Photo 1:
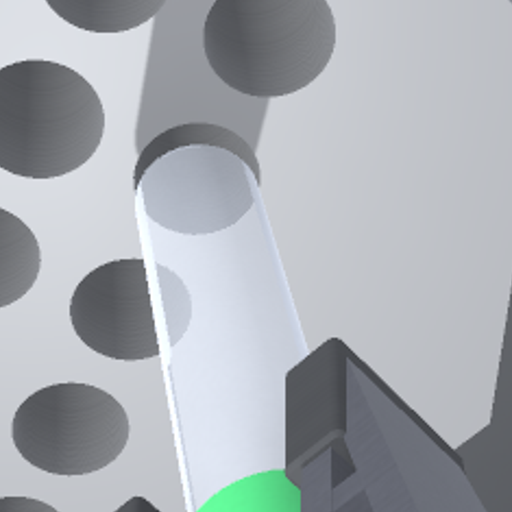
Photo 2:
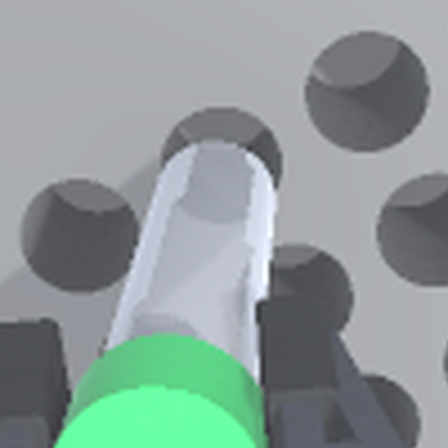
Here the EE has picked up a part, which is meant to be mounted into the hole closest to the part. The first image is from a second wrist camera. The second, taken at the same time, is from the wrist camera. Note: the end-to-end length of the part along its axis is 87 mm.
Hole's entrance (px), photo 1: [197, 179]
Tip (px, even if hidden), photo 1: [196, 197]
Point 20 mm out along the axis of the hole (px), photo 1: [207, 256]
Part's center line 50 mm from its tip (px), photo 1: [246, 409]
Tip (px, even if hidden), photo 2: [216, 196]
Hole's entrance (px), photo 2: [221, 166]
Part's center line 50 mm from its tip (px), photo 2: [188, 332]
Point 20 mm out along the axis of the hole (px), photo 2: [221, 208]
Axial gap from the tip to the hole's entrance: 8.4 mm
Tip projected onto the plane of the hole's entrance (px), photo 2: [216, 179]
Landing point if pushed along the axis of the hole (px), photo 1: [192, 167]

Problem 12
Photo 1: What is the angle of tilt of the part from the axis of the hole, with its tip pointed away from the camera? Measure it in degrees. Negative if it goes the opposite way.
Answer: +2

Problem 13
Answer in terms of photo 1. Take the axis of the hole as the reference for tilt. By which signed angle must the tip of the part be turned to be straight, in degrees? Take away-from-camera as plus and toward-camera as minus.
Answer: -2°

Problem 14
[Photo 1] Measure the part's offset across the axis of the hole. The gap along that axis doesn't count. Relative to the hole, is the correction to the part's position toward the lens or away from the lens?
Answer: Away from the lens

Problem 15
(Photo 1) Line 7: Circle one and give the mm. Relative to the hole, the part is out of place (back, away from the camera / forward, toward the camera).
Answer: Forward, toward the camera, 2.1 mm

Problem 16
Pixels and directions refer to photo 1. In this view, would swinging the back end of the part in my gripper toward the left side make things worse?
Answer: No

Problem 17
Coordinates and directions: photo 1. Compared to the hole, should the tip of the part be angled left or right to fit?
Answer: Right.
